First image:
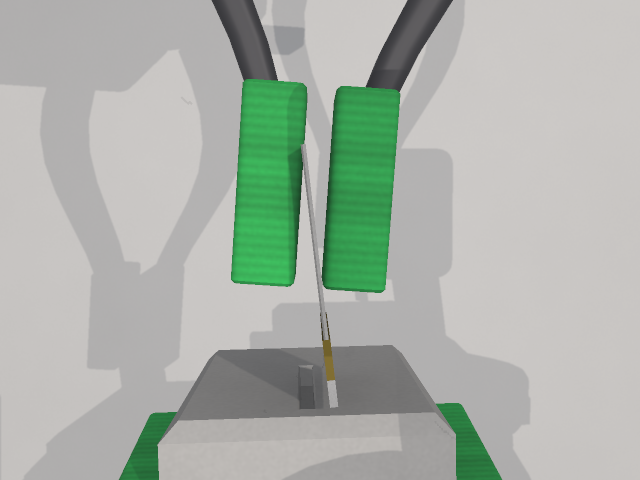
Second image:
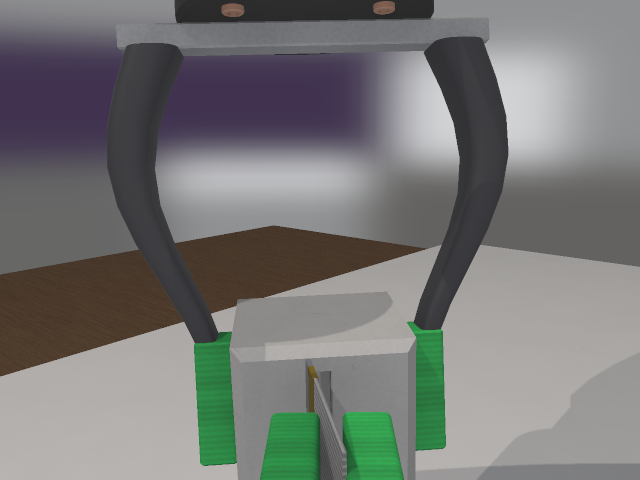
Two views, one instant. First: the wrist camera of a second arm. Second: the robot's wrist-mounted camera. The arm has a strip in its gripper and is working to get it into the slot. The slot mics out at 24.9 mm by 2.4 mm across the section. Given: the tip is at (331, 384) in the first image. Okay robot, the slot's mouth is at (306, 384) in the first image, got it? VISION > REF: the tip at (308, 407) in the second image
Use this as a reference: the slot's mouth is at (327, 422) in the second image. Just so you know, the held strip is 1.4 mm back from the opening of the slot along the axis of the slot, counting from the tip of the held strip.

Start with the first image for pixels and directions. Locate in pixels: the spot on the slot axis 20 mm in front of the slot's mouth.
(303, 269)
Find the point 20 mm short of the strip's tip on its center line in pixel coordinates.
(317, 264)
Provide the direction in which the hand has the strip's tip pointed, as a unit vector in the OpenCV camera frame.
[0.12, 0.99, 0.06]
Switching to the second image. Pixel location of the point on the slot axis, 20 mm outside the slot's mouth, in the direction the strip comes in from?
(336, 472)
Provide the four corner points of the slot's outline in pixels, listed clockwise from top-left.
(320, 372), (330, 372), (333, 470), (323, 471)
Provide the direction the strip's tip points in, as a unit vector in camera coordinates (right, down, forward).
[-0.18, -0.22, 0.96]
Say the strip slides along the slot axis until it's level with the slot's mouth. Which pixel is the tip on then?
(308, 405)
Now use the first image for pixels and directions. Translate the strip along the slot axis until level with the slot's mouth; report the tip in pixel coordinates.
(331, 392)
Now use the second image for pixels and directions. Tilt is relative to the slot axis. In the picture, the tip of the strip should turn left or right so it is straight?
right
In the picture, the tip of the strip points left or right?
left
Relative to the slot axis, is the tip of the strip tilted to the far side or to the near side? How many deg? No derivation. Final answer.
Near side, 1°
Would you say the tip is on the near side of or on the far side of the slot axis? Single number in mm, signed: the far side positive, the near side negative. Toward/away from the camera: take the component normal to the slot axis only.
-5
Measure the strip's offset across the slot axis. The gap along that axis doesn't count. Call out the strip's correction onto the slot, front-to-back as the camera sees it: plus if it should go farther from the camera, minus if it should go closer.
+5 mm
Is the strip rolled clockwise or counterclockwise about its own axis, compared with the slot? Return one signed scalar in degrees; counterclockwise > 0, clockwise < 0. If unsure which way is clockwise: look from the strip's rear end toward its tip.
-1
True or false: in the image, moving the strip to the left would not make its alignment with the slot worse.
False
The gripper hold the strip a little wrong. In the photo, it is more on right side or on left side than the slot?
Left side
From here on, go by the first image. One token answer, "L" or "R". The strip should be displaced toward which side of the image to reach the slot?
L
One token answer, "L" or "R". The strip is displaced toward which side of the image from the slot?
R
